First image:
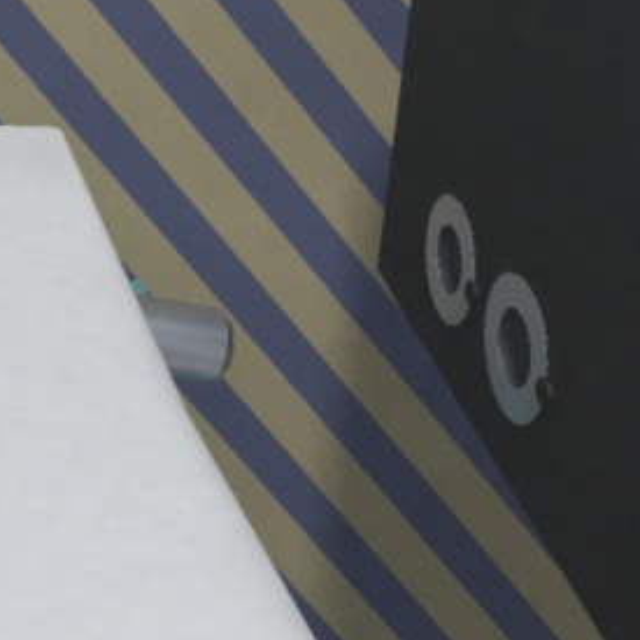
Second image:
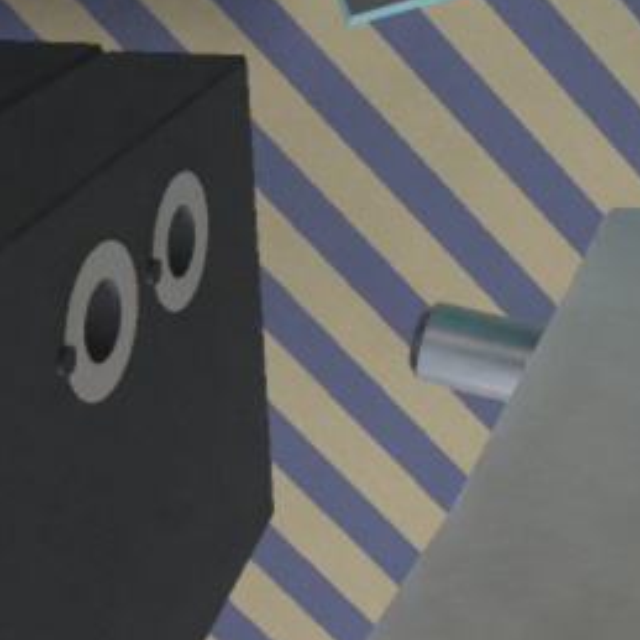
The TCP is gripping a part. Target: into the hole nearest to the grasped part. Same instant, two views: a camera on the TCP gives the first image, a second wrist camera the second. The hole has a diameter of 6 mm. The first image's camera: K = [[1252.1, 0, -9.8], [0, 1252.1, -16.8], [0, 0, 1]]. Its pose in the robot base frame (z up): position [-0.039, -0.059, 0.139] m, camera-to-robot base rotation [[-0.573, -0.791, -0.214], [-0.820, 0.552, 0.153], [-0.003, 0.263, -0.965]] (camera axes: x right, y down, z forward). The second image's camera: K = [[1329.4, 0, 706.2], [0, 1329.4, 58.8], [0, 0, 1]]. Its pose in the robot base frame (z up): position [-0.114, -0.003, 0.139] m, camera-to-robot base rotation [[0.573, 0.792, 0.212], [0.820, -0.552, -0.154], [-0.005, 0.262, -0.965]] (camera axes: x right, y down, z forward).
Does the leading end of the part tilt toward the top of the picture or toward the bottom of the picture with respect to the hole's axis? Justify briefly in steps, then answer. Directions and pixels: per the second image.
Leading end at (417, 338)
10 mm back along its center line: (558, 371)
If it were straight, that would be at (562, 342)
The difference has a component of 28.5 px toward the bottom of the picture
At about 14.9 px/mm, that's 28.5 / 14.9 = 1.9 mm
Its rear end leans asin(1.9 / 10) = 11° that way, so its leading end points toward the top of the picture
Answer: Up
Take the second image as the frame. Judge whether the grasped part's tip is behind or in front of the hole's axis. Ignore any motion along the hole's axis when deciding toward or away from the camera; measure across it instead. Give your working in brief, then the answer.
The second image: leading end at (417, 338), hole at (103, 320)
The first image: leading end at (225, 346), hole at (514, 347)
Let g be the gap along the axis, d the offset away from the second image's camera, and s the offset downward in the second image
s ≈ 0.5 mm
In the second image it looks 19.9 mm out along the axis: 0.92 g + 0.4 d = 19.9
In the first image it looks 0.6 mm across the axis (down is positive): -0.85 d - 0.53 s = 0.6
Solving: g = 22.1 mm, d = -1.0 mm
Answer: In front
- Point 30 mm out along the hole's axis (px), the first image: (118, 335)
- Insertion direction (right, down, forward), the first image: [1.00, 0.03, 0.01]
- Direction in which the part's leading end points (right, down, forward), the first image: [0.98, 0.19, 0.12]
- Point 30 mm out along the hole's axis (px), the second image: (533, 334)
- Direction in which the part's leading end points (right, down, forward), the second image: [-0.97, -0.22, 0.01]
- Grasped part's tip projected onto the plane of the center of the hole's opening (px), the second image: (95, 327)
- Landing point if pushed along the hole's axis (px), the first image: (520, 355)
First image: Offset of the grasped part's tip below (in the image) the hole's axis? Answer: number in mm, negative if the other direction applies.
+0.6
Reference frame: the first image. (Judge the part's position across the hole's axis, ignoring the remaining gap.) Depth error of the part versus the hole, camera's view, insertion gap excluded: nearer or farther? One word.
nearer
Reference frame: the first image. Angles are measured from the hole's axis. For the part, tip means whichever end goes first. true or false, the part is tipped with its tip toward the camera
false
